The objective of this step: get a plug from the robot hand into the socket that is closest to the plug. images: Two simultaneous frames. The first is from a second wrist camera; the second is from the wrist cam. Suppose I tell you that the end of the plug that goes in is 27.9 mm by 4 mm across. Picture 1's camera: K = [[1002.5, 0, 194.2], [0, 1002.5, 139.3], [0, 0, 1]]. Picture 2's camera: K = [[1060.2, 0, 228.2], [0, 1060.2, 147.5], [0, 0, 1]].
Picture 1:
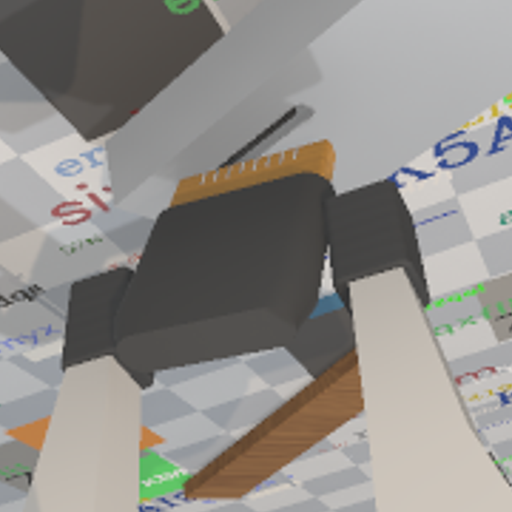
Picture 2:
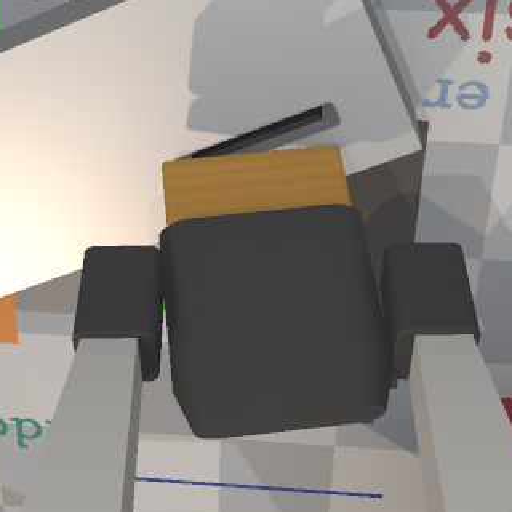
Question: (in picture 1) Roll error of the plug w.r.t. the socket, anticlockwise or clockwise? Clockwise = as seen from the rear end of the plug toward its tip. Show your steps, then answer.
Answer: Across its tip, its midline runs from (182, 188) to (333, 147)
Matched to the socket, that would run from (201, 212) to (314, 121)
So it's rolled about 24° clockwise
Answer: clockwise
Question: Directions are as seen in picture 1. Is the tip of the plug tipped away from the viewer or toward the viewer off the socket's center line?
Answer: away
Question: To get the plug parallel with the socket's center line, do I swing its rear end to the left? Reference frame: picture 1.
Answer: no
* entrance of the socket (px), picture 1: (249, 152)
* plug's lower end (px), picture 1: (255, 168)
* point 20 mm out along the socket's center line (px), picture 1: (274, 252)
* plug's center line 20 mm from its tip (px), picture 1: (234, 239)
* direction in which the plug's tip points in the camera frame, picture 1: [0.21, -0.51, 0.83]
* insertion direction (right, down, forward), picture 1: [-0.17, -0.79, 0.59]
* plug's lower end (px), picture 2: (250, 159)
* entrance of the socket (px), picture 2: (254, 142)
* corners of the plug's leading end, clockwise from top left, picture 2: (160, 160), (339, 143), (337, 157), (162, 174)
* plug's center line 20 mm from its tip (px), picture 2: (267, 272)
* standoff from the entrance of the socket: 4.2 mm
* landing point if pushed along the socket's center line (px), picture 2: (251, 147)
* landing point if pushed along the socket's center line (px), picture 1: (250, 149)
